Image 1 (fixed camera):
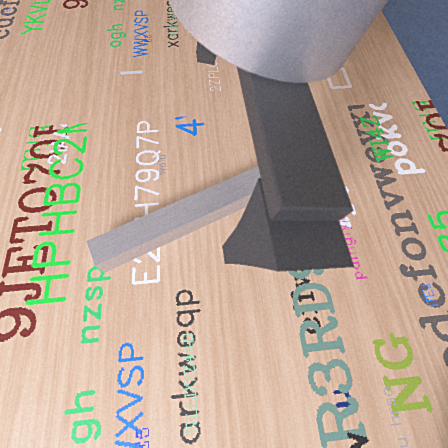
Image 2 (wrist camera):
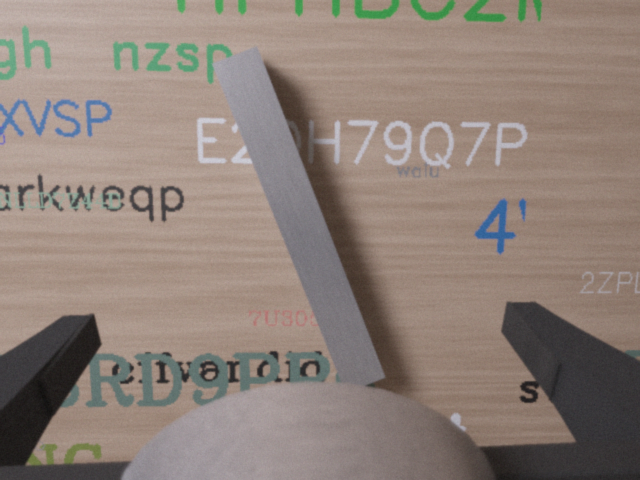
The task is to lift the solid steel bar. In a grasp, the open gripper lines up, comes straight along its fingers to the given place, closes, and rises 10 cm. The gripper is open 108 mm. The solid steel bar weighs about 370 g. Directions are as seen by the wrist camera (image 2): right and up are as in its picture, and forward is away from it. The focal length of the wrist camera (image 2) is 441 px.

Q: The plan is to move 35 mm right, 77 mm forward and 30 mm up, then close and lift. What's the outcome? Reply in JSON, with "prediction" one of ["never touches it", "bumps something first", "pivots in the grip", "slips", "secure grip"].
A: {"prediction": "secure grip"}
